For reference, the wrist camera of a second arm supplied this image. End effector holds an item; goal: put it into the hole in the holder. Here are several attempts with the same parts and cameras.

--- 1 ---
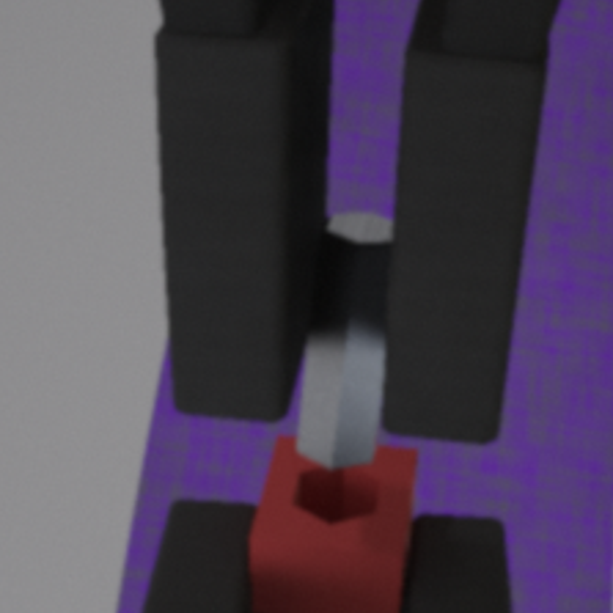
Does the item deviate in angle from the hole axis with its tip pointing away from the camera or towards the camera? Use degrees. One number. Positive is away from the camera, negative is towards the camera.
-8

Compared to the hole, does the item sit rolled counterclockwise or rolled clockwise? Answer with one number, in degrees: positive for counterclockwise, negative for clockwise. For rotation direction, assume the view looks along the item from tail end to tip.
0

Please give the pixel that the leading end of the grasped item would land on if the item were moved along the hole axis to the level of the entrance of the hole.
(335, 504)

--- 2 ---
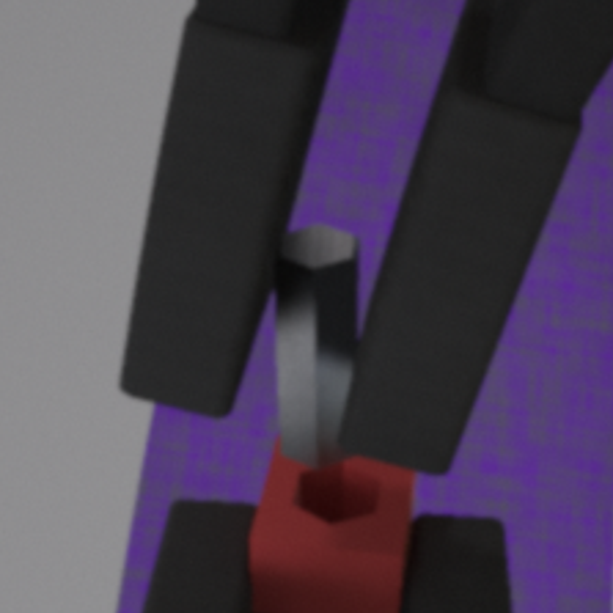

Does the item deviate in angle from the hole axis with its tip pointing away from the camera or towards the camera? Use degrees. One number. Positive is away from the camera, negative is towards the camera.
2

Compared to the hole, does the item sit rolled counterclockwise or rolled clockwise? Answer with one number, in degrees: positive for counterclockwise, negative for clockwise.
5

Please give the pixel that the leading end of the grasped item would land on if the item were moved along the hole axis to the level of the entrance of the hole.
(319, 491)

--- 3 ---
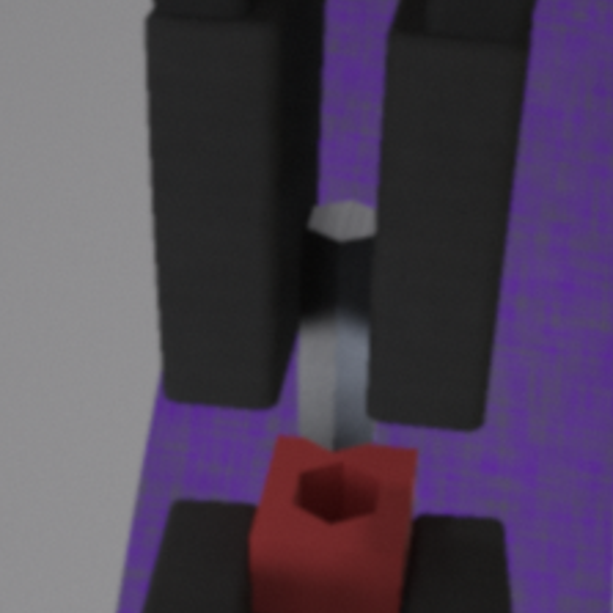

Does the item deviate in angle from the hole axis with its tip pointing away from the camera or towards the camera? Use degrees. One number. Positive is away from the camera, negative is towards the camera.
0

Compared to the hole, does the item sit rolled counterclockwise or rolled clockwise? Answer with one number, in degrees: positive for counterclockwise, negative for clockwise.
0

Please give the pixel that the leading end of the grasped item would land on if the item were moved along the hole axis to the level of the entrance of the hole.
(337, 492)

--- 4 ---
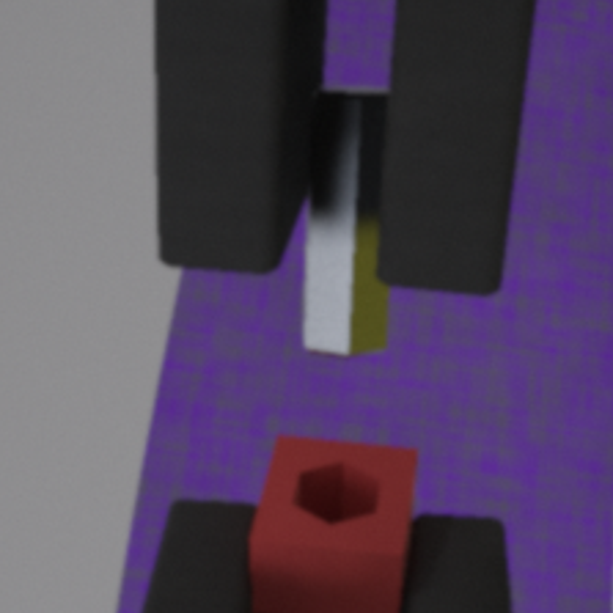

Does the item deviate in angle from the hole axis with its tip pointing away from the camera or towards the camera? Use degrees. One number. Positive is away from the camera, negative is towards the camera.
-20

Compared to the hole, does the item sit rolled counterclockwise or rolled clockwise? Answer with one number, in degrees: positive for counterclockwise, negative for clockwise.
12

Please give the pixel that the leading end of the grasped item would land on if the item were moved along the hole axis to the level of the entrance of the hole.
(338, 507)

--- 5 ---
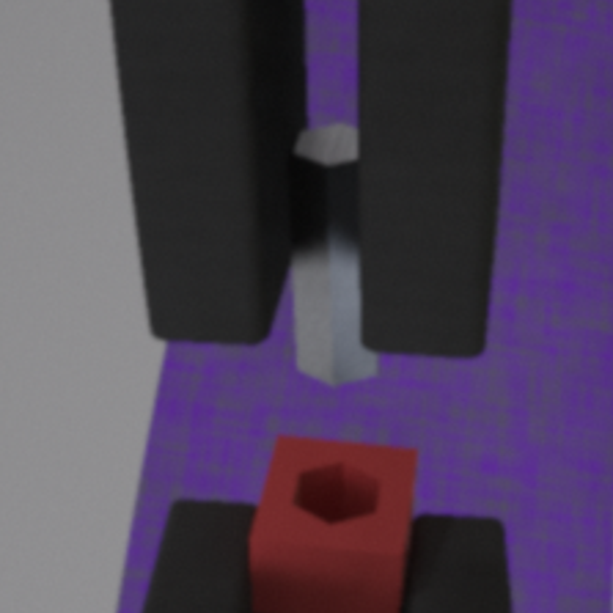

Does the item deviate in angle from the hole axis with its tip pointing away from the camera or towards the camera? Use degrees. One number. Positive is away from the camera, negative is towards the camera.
2

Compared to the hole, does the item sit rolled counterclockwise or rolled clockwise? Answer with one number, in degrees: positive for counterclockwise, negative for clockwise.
0

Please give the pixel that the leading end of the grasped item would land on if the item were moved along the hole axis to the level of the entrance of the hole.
(336, 491)

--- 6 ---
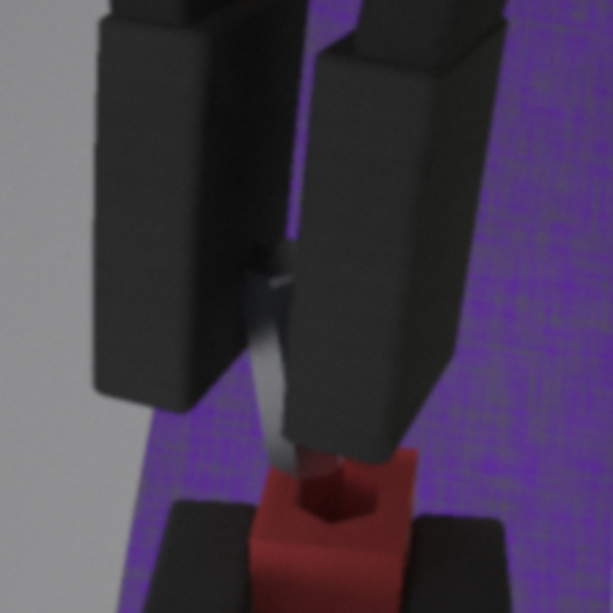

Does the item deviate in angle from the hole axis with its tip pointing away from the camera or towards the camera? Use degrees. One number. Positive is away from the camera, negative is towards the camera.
-1

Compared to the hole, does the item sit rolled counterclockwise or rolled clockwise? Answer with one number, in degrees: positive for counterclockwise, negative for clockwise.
-4

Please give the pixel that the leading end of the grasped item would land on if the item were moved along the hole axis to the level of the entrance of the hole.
(309, 480)

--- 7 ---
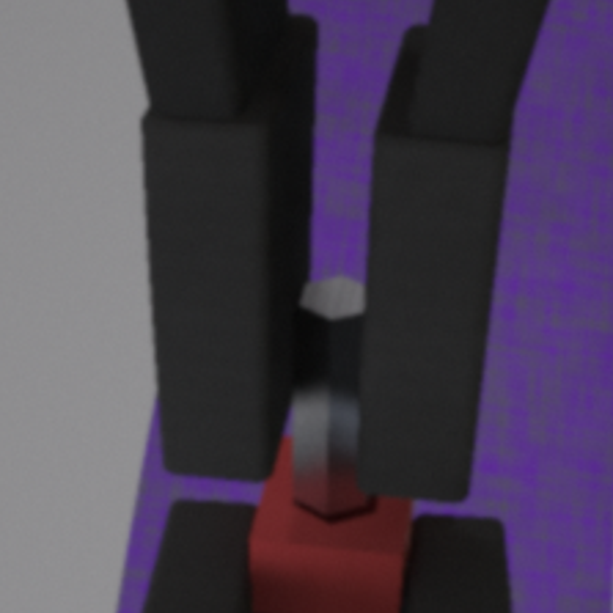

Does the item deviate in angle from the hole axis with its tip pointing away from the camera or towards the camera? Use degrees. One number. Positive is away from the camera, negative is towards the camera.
0

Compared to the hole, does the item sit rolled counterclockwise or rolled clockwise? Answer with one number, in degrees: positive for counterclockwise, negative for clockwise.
0

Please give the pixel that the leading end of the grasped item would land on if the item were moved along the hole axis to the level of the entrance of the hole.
(332, 492)

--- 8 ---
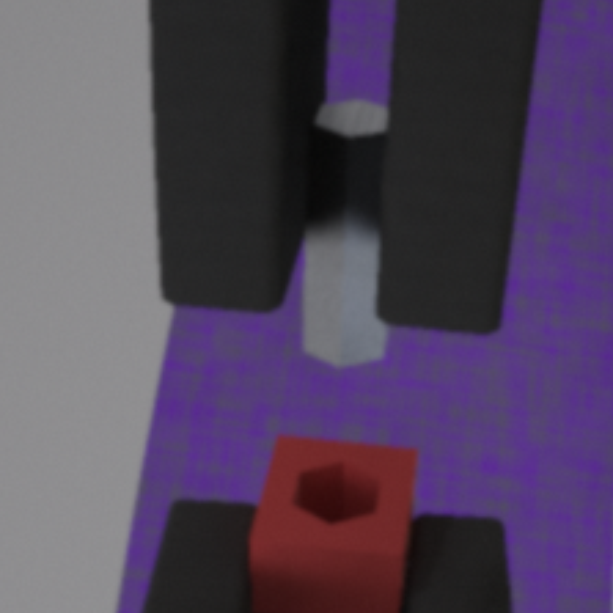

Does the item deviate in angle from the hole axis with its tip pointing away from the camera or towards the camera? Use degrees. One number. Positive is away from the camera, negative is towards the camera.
0

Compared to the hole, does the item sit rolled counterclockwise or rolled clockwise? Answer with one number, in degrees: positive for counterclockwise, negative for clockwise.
0

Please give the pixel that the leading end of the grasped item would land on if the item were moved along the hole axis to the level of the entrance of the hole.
(341, 493)
